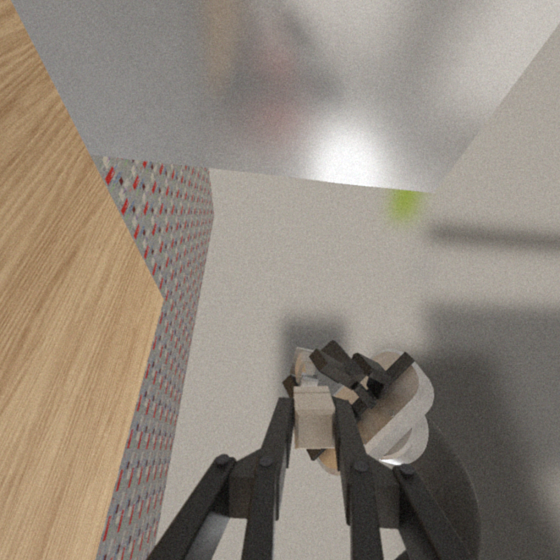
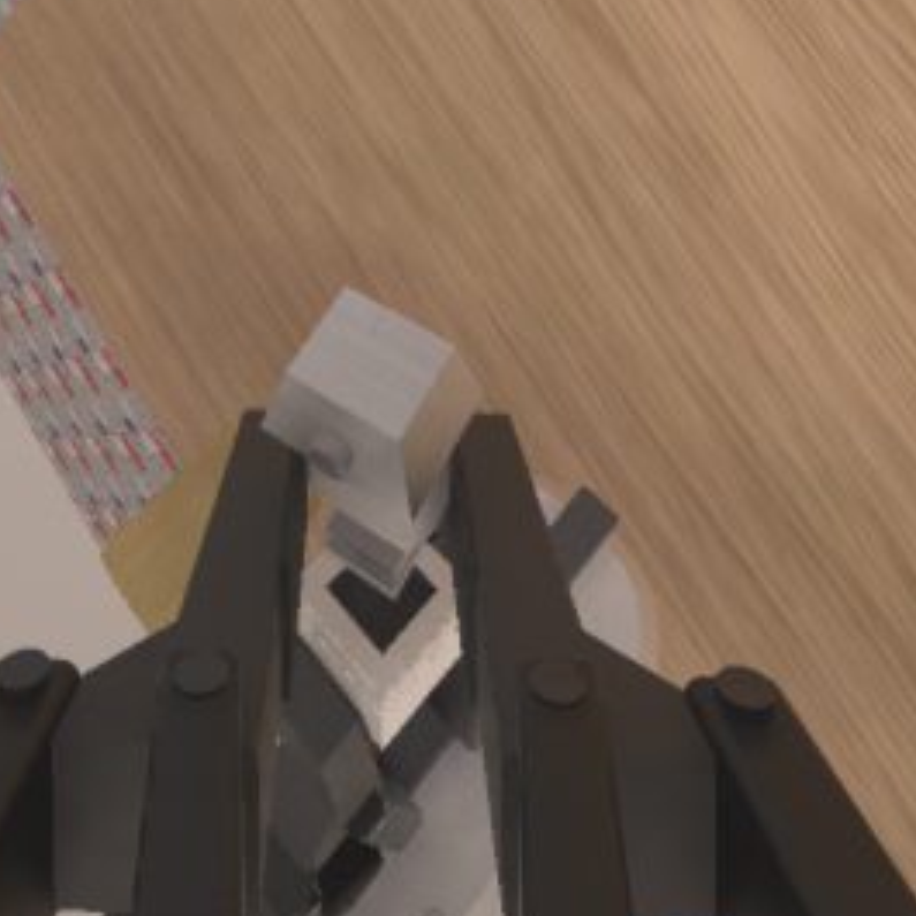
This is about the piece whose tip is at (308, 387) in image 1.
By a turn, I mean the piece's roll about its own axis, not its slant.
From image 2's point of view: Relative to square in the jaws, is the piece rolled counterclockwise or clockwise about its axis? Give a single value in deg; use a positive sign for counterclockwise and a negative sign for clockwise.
-32
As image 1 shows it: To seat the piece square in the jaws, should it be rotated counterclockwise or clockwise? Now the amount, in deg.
clockwise, 32°
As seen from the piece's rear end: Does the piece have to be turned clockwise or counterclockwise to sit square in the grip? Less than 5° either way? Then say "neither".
counterclockwise
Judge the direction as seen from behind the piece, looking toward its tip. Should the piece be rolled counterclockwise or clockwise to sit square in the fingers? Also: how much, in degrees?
counterclockwise, 32°
